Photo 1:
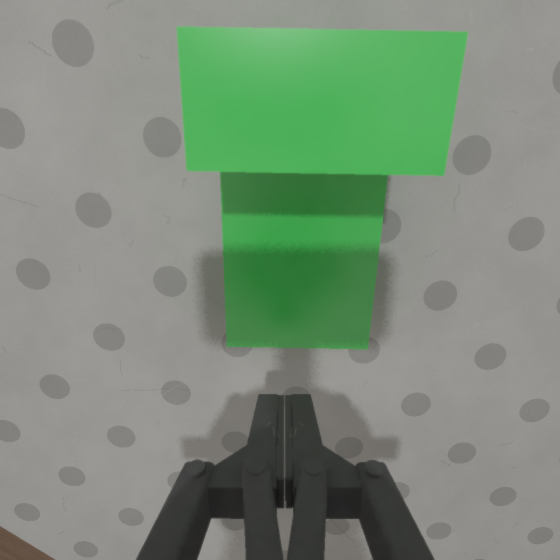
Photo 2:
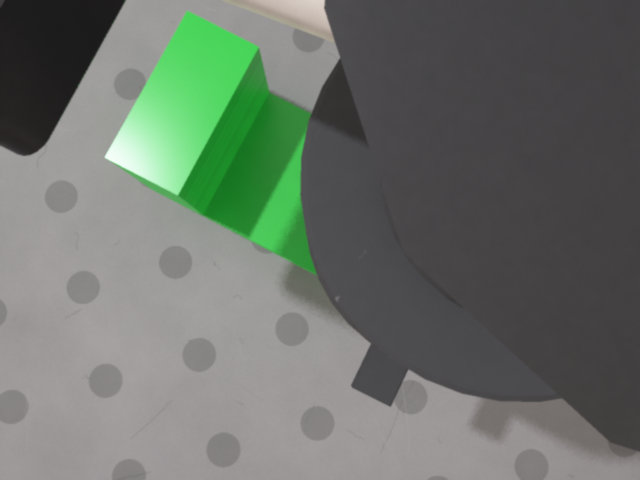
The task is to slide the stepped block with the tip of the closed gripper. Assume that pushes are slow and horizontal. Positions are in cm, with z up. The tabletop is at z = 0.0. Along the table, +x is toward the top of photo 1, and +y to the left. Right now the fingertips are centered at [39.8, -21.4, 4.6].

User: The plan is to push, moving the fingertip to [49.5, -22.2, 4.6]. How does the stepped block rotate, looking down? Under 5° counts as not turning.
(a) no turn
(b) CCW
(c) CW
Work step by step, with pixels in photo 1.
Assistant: The push goes from [284, 407] to [320, 83].
In photo 1, it goes mostly up.
The center of mass is at [305, 173]. Projected to the push's height, it's at [309, 185].
The push's line passes through the center of mass.
Pushing up, through the center of mass, slides it with almost no turn.
Answer: a
